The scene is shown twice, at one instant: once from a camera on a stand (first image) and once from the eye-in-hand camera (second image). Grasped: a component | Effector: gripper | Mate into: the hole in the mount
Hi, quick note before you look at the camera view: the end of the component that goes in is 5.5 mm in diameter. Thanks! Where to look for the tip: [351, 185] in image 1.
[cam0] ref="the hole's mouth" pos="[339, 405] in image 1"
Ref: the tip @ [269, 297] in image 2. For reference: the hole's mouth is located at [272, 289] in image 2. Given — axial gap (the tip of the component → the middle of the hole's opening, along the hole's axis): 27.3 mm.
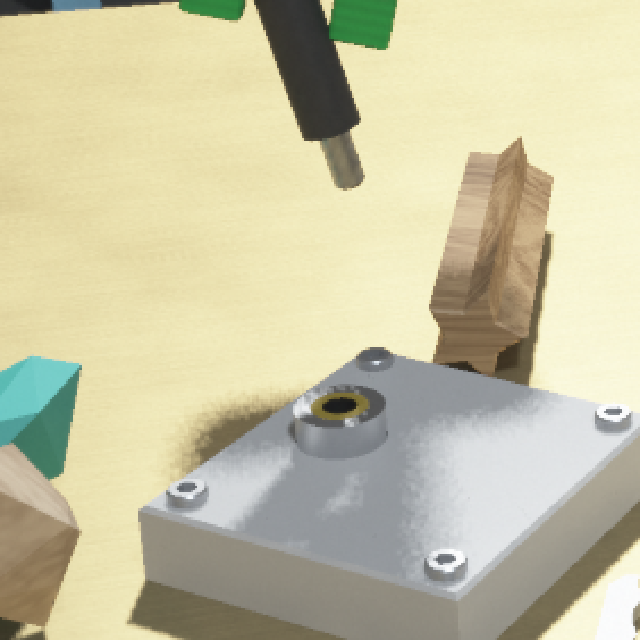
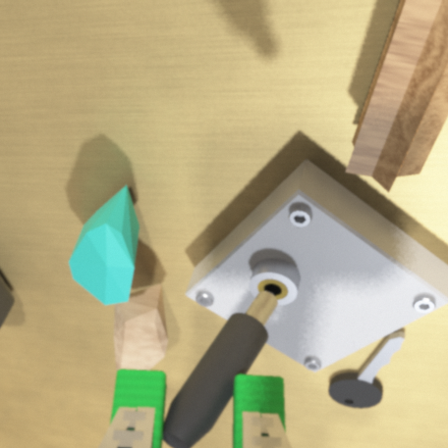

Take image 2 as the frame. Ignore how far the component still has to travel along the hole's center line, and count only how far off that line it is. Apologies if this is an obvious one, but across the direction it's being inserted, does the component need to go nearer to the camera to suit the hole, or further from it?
further
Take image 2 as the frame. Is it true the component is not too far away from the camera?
Yes
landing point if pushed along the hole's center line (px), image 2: [289, 219]
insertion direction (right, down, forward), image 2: [0.25, -0.83, 0.51]
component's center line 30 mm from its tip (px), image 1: [295, 26]
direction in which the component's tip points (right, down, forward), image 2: [0.48, -0.73, 0.48]
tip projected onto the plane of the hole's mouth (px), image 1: [360, 327]
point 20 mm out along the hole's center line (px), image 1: [332, 296]
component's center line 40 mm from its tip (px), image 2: [185, 425]
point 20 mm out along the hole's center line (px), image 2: [259, 341]
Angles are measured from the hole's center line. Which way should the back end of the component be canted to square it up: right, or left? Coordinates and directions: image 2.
It should be canted right.
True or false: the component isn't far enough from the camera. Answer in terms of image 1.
False
